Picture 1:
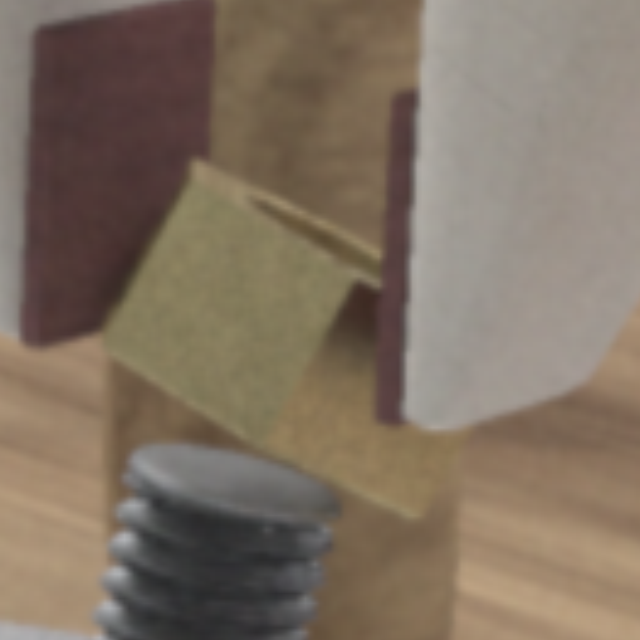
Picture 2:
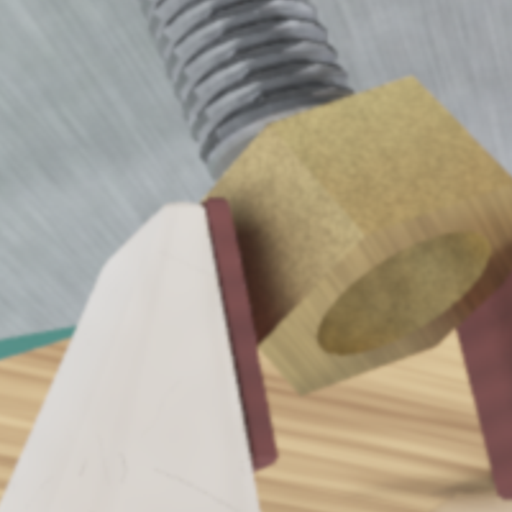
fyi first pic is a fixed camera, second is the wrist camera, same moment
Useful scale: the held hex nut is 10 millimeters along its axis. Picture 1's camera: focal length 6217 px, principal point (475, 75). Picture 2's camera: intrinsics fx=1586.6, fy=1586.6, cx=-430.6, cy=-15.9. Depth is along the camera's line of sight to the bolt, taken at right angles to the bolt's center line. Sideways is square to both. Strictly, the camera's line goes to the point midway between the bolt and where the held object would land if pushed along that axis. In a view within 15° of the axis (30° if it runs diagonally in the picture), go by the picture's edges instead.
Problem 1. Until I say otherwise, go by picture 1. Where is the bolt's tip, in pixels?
(237, 475)
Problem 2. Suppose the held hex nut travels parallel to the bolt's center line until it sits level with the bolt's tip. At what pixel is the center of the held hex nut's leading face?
(245, 475)
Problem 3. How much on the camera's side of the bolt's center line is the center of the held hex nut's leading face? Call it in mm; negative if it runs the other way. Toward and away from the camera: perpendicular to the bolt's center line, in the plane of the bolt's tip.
-0.6
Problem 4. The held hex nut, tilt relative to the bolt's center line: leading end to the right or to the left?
Left
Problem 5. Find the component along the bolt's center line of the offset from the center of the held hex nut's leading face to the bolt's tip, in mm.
3.0 mm
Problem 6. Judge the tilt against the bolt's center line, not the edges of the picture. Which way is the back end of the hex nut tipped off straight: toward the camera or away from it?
The back end is tipped away from the camera.
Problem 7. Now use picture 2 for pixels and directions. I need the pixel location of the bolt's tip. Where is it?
(288, 153)
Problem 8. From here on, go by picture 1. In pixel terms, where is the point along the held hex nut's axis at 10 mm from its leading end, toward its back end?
(349, 257)
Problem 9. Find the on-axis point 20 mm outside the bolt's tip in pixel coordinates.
(325, 114)
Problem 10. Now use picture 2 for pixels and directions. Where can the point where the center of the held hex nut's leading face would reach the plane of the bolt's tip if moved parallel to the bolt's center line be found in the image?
(292, 148)
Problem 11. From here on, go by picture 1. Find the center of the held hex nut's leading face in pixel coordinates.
(258, 421)
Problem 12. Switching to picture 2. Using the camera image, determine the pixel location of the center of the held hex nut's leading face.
(308, 184)
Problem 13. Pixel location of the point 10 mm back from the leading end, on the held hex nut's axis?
(401, 293)
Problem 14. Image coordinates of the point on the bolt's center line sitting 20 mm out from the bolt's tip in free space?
(403, 416)
